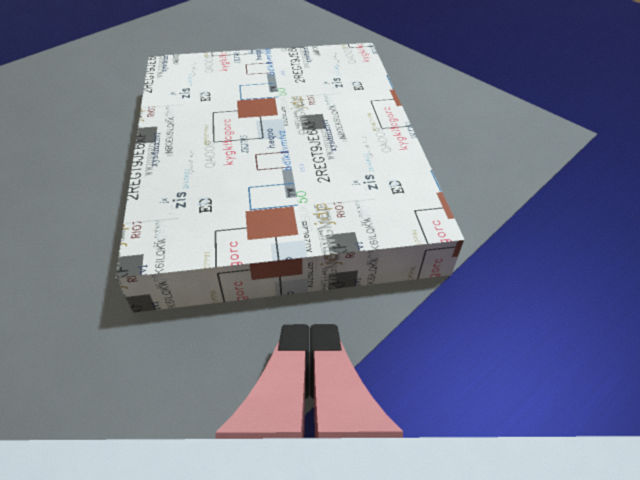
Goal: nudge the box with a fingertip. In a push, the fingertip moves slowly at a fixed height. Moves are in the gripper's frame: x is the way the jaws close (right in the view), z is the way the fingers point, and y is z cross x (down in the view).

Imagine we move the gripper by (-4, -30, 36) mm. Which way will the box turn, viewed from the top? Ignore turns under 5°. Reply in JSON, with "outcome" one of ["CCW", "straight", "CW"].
{"outcome": "straight"}
